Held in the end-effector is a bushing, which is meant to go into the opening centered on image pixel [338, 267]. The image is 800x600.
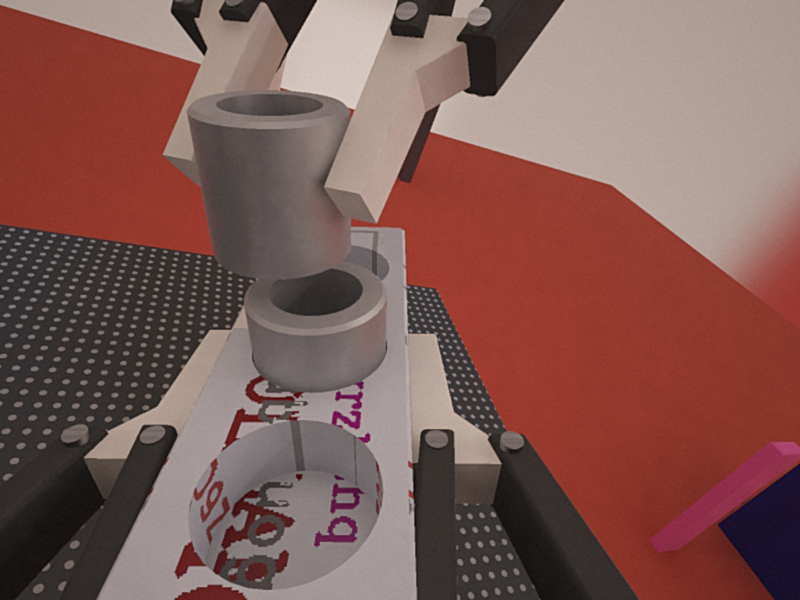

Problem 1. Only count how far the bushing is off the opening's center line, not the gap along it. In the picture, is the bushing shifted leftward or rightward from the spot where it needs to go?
It's shifted leftward.
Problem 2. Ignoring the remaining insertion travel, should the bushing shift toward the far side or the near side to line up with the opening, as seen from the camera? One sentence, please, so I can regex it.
It should shift toward the far side.
